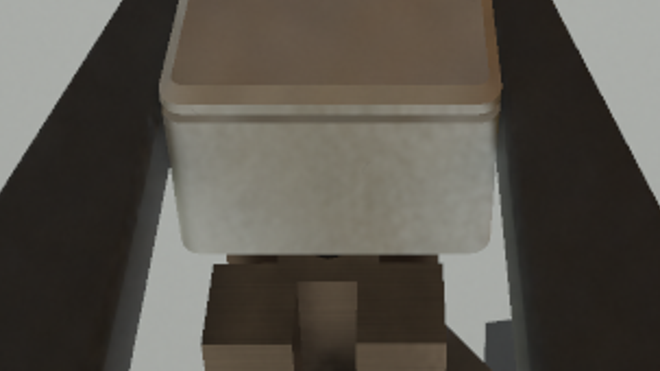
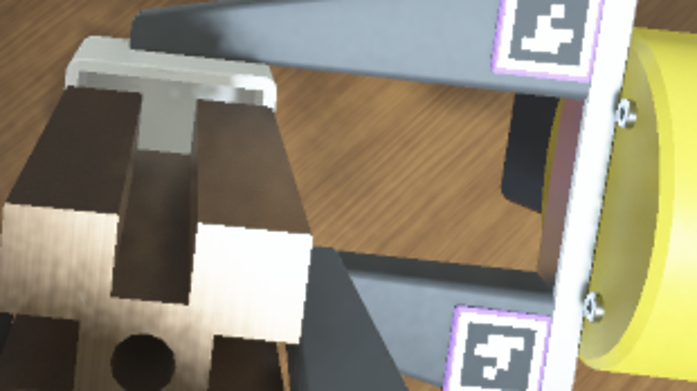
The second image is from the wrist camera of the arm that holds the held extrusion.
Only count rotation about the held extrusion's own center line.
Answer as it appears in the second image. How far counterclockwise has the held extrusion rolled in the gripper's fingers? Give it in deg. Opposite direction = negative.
-7
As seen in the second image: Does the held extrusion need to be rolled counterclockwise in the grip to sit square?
Yes
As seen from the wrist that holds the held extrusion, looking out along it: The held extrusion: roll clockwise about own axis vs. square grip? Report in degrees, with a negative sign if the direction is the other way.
7
